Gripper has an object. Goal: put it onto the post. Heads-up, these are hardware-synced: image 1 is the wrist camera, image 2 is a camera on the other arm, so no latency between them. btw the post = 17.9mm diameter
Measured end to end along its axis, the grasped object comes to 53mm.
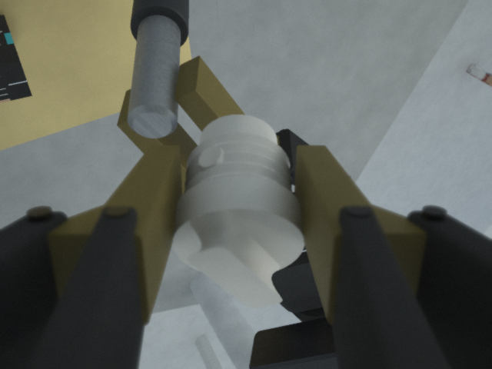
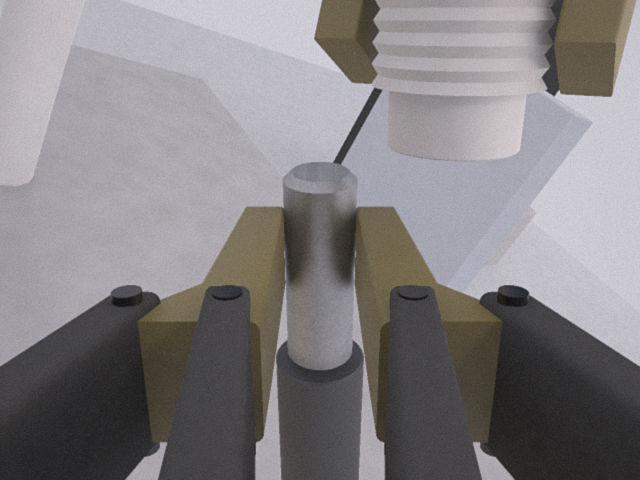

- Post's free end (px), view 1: (152, 125)
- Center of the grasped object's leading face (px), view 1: (238, 142)
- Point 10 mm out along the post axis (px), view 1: (150, 147)
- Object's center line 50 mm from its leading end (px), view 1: (238, 273)
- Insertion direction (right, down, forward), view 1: [-0.06, -0.83, 0.56]
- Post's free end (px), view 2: (320, 171)
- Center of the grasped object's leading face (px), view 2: (451, 146)
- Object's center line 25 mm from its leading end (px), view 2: (462, 17)
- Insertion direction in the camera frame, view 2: [0.00, 0.89, 0.45]
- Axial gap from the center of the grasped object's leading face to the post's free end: 10 mm
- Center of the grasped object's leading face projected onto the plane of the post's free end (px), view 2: (446, 193)
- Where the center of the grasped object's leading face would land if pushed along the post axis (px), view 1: (236, 120)
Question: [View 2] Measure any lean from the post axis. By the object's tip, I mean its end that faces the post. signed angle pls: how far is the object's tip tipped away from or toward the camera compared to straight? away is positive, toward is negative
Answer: -6°
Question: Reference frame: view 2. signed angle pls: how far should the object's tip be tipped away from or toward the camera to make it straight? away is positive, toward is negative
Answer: +6°
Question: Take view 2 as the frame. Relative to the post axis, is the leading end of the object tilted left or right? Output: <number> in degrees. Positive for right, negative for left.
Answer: 1
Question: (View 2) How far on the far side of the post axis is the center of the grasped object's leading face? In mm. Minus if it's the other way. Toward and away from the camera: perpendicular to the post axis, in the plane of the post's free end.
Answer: -10
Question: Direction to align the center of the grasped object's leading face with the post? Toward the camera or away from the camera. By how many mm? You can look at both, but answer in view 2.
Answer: Away, 10 mm
